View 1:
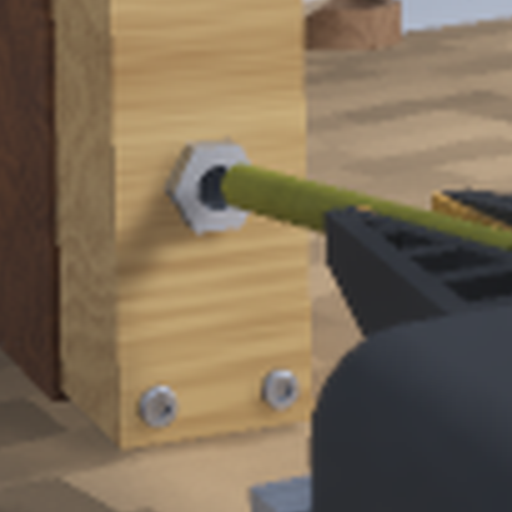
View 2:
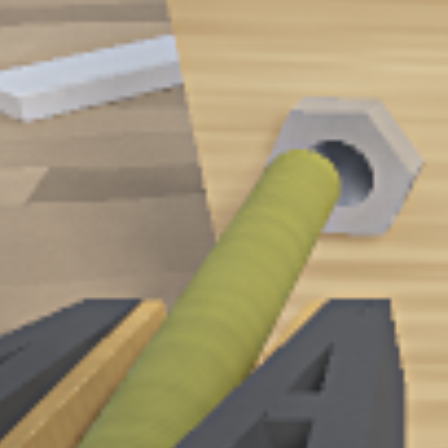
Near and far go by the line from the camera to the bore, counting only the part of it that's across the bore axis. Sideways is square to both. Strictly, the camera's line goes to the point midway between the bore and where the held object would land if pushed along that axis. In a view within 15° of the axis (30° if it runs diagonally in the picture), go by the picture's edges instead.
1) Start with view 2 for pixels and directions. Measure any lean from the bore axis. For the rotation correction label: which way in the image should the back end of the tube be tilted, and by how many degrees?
Left, 10°

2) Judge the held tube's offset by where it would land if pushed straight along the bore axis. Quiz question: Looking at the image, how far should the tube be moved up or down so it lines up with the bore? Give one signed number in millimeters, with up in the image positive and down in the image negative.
-2.2 mm

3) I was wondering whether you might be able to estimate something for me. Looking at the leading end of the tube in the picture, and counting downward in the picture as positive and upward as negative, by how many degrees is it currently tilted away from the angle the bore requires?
+3°

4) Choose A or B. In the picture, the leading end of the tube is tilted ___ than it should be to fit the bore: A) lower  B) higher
A
